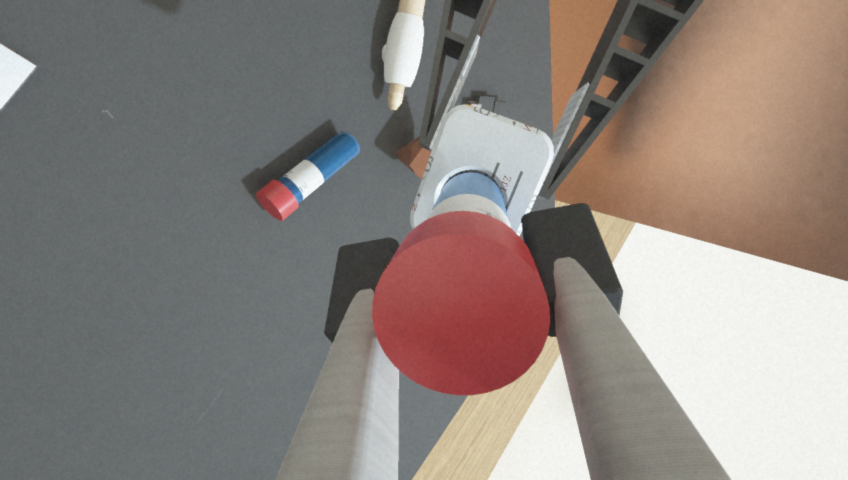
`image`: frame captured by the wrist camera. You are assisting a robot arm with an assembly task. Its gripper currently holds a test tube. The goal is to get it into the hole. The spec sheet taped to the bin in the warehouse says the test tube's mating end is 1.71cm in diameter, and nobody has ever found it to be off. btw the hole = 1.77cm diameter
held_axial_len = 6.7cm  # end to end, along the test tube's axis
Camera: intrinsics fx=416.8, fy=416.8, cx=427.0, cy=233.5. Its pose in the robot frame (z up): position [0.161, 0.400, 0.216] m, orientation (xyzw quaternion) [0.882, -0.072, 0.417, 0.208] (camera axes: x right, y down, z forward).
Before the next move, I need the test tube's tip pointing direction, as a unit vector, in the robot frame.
[0.83, -0.16, -0.53]
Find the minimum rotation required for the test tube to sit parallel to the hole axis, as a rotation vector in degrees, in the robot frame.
[0, 0, 0]
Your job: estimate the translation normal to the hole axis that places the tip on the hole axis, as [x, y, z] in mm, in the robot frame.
[0.0, 0.0, 0.0]
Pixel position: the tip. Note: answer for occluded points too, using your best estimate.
[470, 204]
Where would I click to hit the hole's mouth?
[470, 202]
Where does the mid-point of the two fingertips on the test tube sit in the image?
[462, 244]
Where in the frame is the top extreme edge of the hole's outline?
[471, 170]
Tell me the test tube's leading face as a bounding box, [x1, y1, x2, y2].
[441, 175, 499, 231]
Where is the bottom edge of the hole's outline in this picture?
[469, 233]
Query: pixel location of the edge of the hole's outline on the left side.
[438, 201]
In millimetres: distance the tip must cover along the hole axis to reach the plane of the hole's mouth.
Can't tell exactly from nearly end-on: about 0 to 7 mm. A side view would settle it.
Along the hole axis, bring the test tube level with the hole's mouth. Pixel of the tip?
[470, 202]
